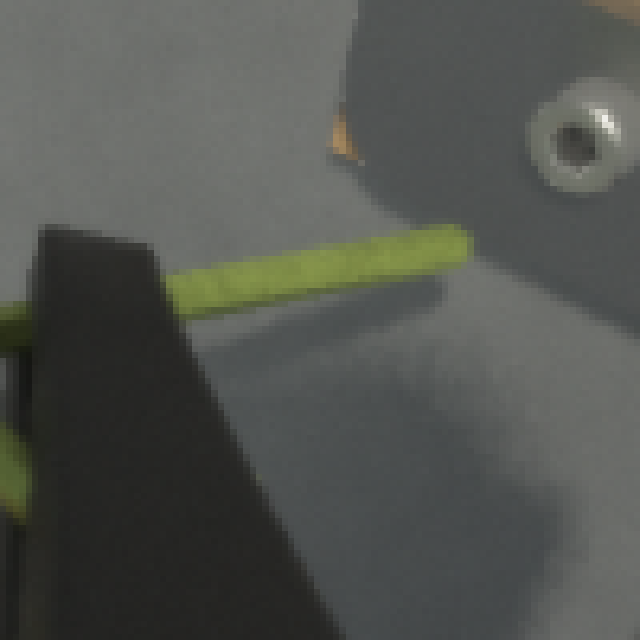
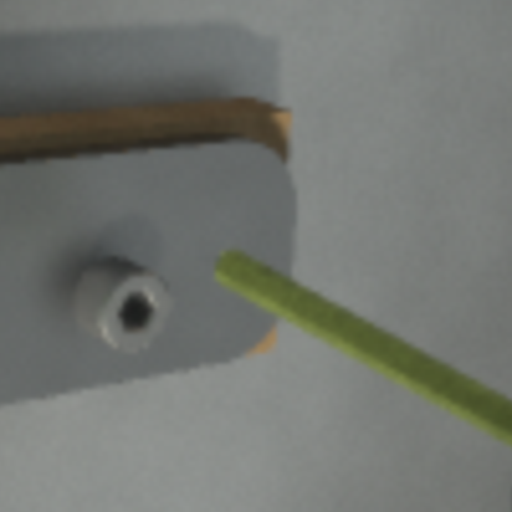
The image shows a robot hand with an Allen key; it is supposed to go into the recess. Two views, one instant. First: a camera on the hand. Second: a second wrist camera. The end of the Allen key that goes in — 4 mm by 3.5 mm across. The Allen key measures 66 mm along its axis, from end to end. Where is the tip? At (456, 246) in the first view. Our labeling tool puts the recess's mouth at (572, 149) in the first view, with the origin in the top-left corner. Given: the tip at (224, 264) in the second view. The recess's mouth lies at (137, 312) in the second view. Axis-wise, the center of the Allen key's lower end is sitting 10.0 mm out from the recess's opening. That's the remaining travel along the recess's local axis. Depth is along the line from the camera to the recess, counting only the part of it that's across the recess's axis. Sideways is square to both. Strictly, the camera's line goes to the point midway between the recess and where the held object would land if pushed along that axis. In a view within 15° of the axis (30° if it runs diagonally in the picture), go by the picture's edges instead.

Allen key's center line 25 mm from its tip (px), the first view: (259, 283)
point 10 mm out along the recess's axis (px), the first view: (516, 191)
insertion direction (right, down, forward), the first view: [0.66, -0.38, 0.65]
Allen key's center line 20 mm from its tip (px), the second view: (371, 345)
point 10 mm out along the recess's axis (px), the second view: (190, 339)
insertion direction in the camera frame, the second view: [-0.66, -0.32, 0.68]
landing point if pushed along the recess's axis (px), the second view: (170, 239)
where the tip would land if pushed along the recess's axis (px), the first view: (512, 203)
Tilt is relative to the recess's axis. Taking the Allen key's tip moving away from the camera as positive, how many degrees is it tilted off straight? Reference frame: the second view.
-17°
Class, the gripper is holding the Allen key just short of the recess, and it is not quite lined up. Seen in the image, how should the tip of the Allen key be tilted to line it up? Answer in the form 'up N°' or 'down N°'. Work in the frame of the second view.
down 3°
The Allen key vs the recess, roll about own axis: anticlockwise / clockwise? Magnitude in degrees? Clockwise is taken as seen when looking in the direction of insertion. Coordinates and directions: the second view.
Hard to tell from this view: probably between 26° clockwise and 7° anticlockwise. I'd look again from closer, or from another side.
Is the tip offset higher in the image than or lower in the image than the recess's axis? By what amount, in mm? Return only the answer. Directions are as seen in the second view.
8.7 mm higher
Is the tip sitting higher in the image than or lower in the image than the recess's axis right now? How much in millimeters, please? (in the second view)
8.7 mm higher
